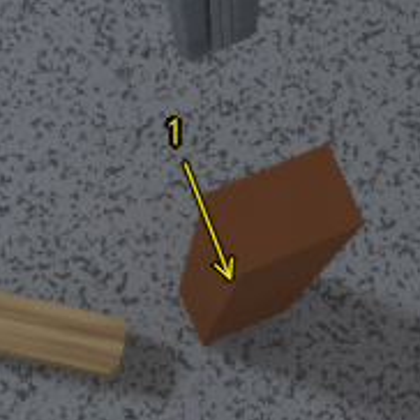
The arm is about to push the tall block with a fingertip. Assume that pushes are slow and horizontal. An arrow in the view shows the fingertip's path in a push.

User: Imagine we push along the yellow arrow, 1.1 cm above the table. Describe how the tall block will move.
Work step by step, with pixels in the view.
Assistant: The push goes from (185, 162) to (229, 278).
In the view, it goes mostly down.
The center of mass is at (253, 263). Projected to the push's height, it's at (235, 294).
The push's line passes through the center of mass.
Pushing down, through the center of mass, slides it with almost no turn.
Answer: It slides along with almost no turn.
